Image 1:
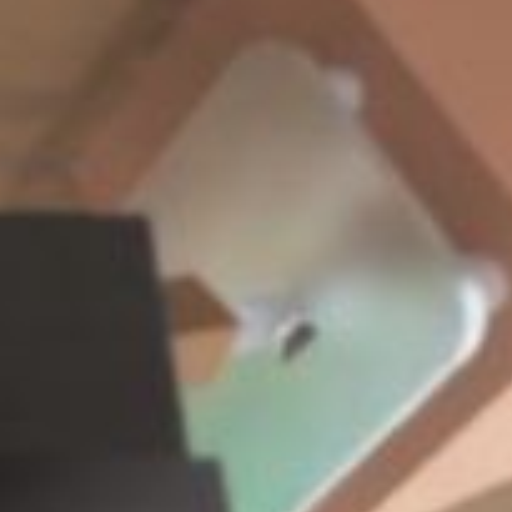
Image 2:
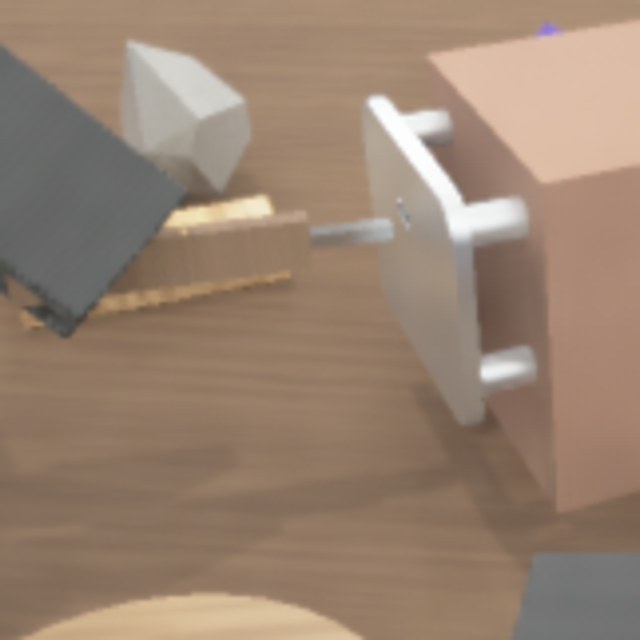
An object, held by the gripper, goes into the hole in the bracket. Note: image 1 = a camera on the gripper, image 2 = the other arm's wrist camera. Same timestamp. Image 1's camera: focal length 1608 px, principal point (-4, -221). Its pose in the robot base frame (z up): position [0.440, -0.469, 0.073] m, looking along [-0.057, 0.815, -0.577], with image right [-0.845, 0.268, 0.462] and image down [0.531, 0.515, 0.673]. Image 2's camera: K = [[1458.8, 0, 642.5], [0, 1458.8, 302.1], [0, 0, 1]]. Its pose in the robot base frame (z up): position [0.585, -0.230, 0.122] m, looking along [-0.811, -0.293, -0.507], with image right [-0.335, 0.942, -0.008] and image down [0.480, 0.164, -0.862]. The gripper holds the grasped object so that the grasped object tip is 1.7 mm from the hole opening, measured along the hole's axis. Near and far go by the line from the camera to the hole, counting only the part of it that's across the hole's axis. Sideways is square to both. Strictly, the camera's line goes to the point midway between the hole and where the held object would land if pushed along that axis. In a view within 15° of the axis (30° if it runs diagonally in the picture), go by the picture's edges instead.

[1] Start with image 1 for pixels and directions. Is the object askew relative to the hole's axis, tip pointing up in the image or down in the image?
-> Down
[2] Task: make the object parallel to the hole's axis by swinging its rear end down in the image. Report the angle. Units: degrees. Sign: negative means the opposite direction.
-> +3
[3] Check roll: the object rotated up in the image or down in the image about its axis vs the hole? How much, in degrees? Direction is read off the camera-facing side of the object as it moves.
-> Hard to tell from this view: probably between 38 deg up and 9 deg up. I'd look again from closer, or from another side.
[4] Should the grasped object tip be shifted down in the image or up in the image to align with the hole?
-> Down
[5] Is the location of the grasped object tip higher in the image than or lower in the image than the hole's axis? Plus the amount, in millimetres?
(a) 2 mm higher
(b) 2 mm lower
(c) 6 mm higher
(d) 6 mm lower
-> a
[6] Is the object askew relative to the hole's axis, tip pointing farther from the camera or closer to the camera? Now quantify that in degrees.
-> Farther, 9 deg
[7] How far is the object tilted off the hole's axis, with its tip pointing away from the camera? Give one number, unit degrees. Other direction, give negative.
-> +9
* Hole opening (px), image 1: (294, 338)
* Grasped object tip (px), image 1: (273, 315)
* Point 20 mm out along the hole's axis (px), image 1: (133, 390)
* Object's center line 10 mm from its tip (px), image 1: (206, 328)
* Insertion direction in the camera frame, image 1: [0.78, 0.00, 0.63]
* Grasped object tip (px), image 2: (391, 228)
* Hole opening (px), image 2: (404, 214)
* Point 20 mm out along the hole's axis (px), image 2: (249, 245)
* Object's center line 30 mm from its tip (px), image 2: (153, 259)
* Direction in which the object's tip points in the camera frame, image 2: [0.97, -0.14, 0.21]
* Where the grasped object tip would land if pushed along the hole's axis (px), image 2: (403, 226)
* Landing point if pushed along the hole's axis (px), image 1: (286, 312)
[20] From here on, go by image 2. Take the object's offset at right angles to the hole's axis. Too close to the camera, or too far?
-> Too far.
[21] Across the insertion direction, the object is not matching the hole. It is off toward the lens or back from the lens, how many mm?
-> Back from the lens, 2 mm.
